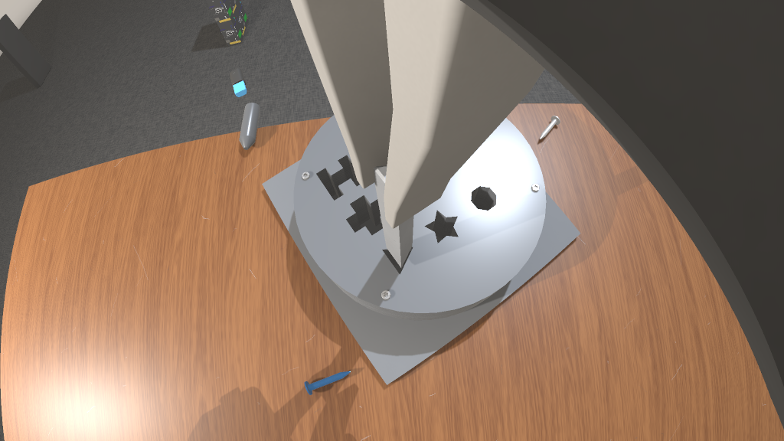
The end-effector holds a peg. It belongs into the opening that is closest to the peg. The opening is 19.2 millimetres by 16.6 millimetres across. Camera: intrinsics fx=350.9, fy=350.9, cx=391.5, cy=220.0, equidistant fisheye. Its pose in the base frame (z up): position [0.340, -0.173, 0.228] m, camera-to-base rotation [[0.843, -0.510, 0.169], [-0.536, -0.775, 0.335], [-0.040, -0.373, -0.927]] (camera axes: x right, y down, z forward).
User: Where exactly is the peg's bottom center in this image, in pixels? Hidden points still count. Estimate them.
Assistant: [400, 254]

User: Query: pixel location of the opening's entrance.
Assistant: [398, 256]

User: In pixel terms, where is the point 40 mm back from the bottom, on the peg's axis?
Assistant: [398, 231]

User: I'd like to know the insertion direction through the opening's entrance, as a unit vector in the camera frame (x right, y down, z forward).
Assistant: [0.04, 0.37, 0.93]

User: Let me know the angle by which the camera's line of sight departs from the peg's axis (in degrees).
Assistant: 16°

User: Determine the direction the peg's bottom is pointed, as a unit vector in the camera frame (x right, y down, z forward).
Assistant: [0.04, 0.37, 0.93]

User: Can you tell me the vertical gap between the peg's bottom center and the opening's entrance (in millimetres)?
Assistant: 3 mm

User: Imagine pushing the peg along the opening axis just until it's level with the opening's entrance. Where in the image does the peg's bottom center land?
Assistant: [400, 255]

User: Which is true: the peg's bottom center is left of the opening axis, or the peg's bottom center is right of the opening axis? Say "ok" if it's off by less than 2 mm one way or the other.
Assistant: ok

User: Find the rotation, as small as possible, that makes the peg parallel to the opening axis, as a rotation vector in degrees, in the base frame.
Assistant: [0, 0, 0]

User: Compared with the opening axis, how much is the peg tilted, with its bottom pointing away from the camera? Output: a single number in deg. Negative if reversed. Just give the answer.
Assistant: 0

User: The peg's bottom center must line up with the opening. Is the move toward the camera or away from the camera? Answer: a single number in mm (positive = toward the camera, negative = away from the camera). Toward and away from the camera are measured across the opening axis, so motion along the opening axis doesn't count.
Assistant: 1

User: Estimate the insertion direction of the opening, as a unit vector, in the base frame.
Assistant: [0.00, 0.00, -1.00]

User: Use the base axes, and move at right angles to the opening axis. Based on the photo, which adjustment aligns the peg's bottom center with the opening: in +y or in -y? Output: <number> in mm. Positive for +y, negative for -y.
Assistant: 0
